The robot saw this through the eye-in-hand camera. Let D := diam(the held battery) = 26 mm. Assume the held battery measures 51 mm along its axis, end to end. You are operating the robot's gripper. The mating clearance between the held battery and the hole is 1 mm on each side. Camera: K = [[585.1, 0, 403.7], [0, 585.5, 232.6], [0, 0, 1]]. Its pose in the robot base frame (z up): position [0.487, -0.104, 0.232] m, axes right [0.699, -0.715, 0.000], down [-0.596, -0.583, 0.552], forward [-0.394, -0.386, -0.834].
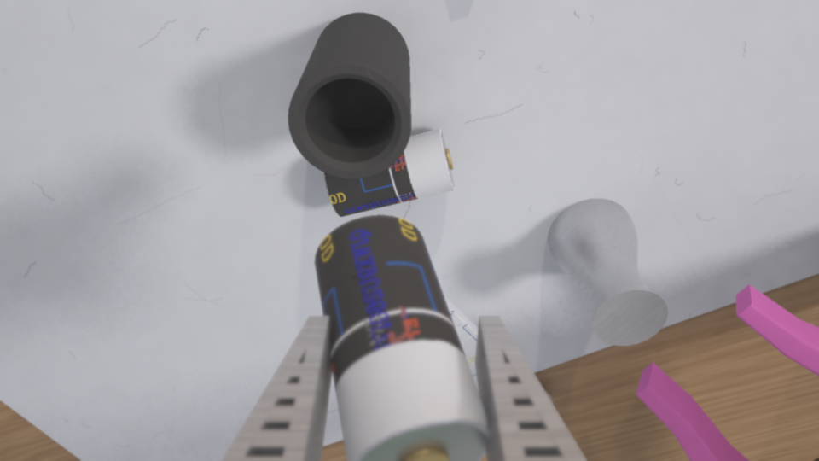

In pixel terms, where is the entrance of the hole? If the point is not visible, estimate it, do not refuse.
(349, 124)
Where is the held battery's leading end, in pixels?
(370, 254)
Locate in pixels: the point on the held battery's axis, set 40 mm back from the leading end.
(409, 408)
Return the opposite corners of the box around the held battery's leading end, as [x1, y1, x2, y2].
[314, 213, 423, 291]
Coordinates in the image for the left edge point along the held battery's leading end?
(314, 257)
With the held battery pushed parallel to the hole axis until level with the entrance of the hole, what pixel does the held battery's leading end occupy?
(379, 147)
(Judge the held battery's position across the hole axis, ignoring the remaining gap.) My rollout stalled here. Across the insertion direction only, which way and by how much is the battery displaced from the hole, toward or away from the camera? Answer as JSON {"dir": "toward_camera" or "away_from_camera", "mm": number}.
{"dir": "away_from_camera", "mm": 6}
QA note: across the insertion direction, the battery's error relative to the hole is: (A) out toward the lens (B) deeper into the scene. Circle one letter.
B
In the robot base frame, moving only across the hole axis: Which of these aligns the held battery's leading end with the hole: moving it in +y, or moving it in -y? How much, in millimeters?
+y, 12 mm
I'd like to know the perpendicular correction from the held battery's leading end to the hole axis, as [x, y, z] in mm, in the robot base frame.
[-0.7, 11.7, 0.0]
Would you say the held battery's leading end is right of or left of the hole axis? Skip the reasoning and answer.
Right
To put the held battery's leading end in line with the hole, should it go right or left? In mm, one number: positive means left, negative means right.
10
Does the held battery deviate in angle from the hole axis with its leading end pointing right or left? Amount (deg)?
Left, 15°
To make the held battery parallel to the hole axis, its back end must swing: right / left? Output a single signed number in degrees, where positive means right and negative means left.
-15
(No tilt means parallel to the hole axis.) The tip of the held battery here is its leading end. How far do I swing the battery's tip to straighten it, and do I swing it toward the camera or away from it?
9°, away from the camera
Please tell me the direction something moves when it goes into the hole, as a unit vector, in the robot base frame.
[0.00, 0.00, -1.00]
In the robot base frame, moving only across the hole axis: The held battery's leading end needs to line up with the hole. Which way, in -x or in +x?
-x
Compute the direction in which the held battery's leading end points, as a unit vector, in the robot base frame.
[-0.02, 0.29, -0.96]
